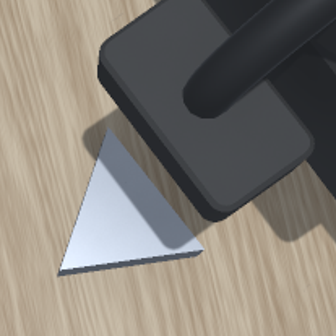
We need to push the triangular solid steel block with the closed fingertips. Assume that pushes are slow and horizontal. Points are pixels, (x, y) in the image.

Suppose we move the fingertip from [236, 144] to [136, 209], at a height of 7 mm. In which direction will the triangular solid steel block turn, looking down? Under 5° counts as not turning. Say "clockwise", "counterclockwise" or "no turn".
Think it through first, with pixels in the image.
In the image, it goes mostly left.
The center of mass is at [121, 218].
The push's line passes through the center of mass.
Pushing left, through the center of mass, slides it with almost no turn.
Answer: no turn
